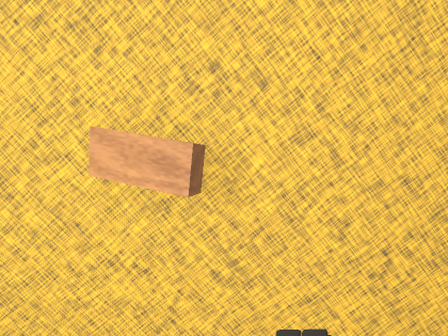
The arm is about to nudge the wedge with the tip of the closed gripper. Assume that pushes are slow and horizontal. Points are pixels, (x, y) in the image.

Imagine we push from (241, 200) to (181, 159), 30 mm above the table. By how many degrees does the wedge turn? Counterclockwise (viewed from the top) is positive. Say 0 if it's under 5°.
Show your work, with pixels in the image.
In the image, it goes mostly left.
The center of mass is at (157, 163). Projected to the push's height, it's at (149, 163).
The push's line passes above the center of mass.
Pushing left, above the center of mass, turns it counterclockwise.
Answer: 12
